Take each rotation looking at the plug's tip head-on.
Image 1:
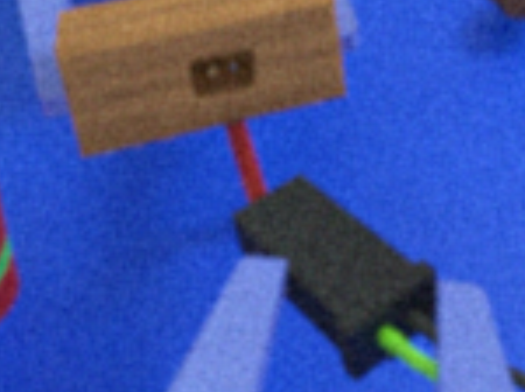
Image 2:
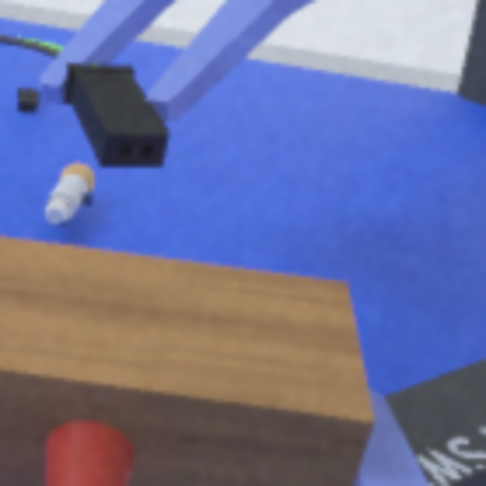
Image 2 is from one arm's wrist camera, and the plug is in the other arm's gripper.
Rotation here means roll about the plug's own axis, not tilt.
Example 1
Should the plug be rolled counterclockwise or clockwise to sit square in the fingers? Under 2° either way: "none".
Counterclockwise
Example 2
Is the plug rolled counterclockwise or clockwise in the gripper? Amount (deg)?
16° clockwise
